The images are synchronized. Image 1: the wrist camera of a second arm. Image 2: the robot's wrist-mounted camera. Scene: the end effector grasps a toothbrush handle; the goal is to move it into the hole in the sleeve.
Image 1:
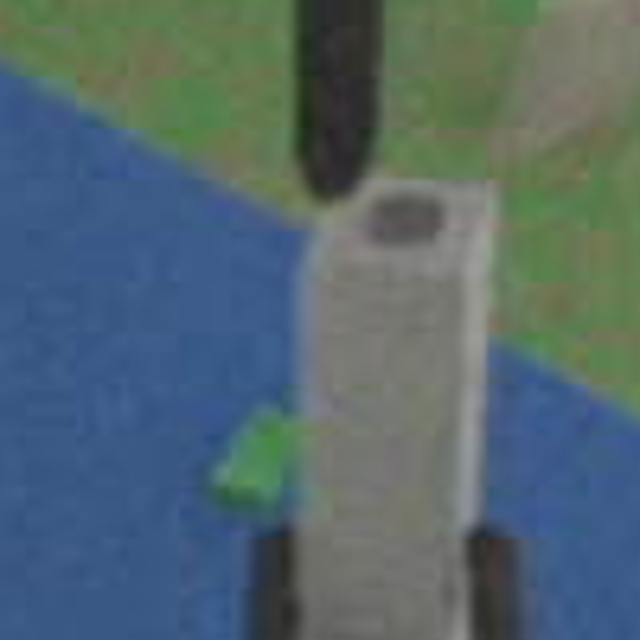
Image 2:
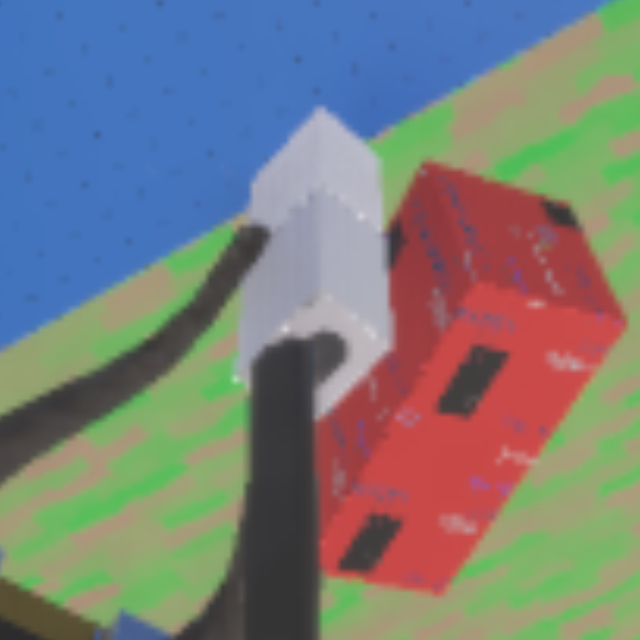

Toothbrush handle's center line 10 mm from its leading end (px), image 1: (338, 71)
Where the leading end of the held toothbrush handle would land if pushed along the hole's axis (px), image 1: (335, 213)
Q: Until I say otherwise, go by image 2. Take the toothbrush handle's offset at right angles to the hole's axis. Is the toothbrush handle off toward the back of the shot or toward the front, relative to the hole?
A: Toward the front
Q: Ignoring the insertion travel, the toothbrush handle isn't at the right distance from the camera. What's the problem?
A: It's too close to the camera.
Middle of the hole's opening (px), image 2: (313, 363)
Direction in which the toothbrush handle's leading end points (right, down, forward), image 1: [-0.03, 0.89, 0.46]
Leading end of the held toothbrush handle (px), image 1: (336, 191)
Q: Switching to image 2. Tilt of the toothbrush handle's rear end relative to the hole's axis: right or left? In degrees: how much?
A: Right, 1°
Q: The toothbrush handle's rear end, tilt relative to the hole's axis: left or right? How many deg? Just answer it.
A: Right, 1°
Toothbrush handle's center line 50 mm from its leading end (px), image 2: (282, 551)
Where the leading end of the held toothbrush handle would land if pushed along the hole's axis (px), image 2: (282, 341)
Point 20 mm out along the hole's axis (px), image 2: (313, 438)
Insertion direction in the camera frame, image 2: [0.00, -0.60, 0.80]
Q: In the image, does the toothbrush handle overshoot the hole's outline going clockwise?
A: Yes.
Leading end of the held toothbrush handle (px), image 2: (282, 348)
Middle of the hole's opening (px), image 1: (402, 219)
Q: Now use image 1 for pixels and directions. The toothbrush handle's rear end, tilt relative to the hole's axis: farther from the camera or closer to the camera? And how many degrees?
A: Farther, 1°
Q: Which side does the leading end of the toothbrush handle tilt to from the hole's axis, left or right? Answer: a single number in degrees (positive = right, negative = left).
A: 0
